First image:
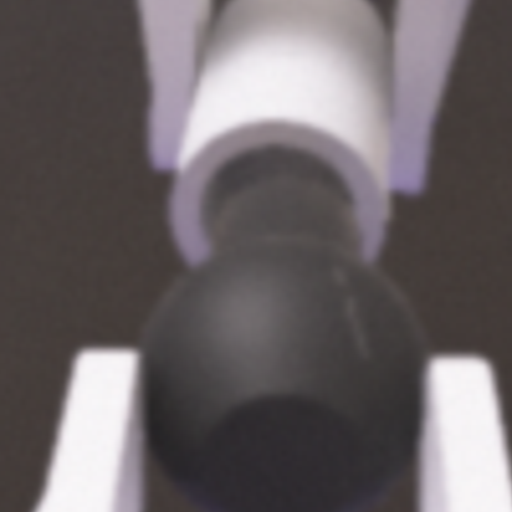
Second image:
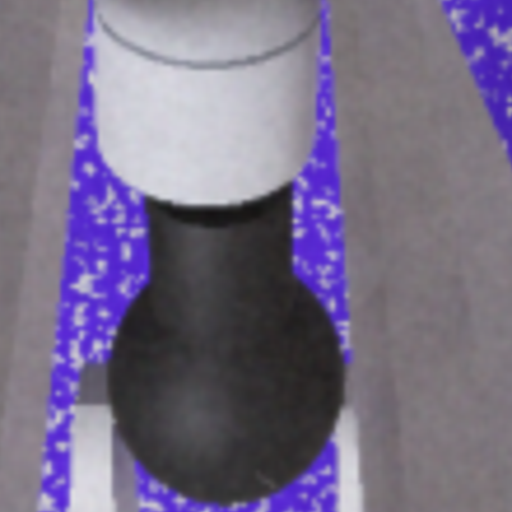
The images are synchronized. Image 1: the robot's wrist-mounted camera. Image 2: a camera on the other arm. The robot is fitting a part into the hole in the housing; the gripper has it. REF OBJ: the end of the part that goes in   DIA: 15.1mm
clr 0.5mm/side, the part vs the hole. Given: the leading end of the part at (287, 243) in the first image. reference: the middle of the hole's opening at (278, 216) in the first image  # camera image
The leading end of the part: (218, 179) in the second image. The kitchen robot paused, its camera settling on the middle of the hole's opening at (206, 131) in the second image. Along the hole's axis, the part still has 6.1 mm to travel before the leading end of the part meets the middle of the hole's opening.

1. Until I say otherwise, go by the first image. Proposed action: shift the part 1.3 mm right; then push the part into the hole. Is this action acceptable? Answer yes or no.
No. That move goes the wrong way. Tilt the part's tail end 3° left, pivoting on its tip. Move the part 1.3 mm left. Then slide it straight in.
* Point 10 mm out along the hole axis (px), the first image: (271, 263)
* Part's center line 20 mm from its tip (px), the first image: (285, 343)
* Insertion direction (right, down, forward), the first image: [0.01, -0.54, 0.84]
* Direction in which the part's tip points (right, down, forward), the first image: [-0.04, -0.53, 0.85]
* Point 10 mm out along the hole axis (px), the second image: (205, 207)
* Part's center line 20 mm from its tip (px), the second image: (224, 325)
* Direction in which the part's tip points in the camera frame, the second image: [-0.02, -0.86, -0.51]
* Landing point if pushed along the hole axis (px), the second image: (219, 132)
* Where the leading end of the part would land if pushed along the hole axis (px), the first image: (291, 215)

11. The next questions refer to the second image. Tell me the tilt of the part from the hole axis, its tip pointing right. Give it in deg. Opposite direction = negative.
-3

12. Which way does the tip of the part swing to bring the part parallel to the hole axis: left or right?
Right
